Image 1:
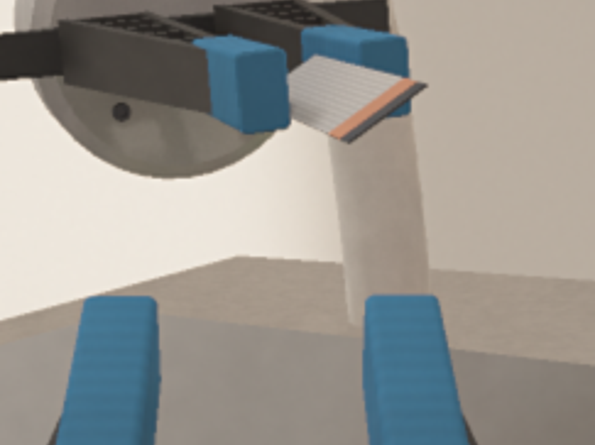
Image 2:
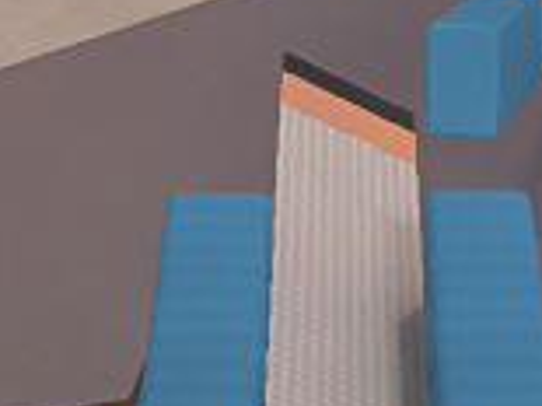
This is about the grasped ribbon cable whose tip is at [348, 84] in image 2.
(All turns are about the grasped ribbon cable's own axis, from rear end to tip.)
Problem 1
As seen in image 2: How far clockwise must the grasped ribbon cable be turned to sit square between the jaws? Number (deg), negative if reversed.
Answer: -30
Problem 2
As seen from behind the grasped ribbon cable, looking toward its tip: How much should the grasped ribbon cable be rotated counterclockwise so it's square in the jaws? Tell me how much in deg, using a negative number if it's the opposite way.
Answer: 30
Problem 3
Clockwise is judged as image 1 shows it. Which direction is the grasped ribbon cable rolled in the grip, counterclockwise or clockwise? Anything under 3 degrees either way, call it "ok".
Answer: counterclockwise
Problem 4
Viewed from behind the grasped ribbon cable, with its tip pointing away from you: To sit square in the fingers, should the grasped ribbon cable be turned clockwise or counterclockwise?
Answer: counterclockwise
